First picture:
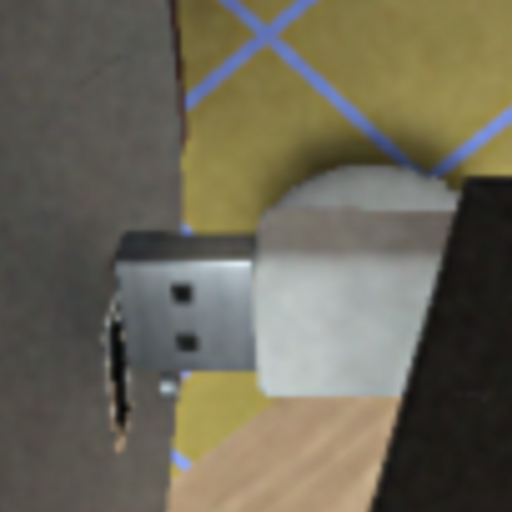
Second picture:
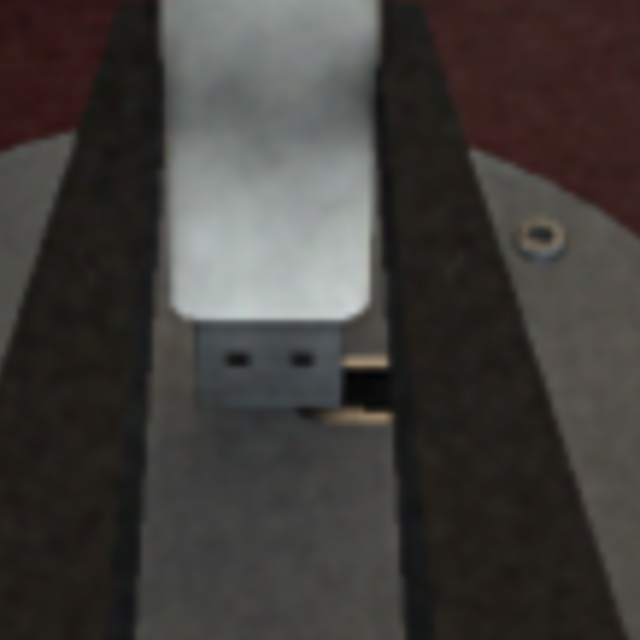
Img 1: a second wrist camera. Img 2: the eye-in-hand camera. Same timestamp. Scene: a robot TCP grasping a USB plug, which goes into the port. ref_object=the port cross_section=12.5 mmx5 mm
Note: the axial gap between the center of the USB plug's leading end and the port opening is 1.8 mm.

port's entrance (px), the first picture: (117, 373)
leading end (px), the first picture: (123, 301)
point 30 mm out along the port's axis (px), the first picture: (447, 375)
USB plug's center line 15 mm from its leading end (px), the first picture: (295, 302)
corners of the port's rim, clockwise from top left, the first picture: (117, 300), (129, 410), (118, 445), (105, 334)
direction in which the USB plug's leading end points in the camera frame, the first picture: [-1.00, -0.01, -0.01]
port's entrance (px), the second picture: (381, 389)
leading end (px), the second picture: (269, 389)
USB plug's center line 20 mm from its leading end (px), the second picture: (269, 205)
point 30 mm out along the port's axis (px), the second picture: (392, 110)
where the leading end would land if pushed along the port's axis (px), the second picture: (269, 404)
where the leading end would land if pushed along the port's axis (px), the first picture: (103, 301)
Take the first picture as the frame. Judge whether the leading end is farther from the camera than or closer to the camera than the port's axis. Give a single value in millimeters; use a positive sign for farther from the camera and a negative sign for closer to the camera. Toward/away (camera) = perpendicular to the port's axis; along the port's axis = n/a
-7
